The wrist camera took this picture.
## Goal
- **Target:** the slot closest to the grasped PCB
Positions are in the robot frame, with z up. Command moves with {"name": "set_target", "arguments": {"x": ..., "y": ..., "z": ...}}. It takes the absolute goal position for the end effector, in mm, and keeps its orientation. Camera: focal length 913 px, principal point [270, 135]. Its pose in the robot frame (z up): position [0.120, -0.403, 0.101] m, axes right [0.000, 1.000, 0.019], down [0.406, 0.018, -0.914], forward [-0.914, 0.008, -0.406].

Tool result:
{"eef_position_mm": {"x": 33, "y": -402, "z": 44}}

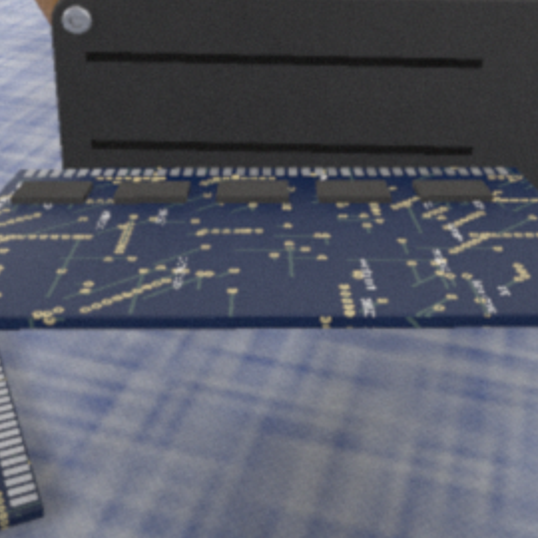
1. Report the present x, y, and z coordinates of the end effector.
{"x": 33, "y": -402, "z": 44}
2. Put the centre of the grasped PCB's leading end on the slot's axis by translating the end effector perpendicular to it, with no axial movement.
{"name": "set_target", "arguments": {"x": 33, "y": -399, "z": 48}}
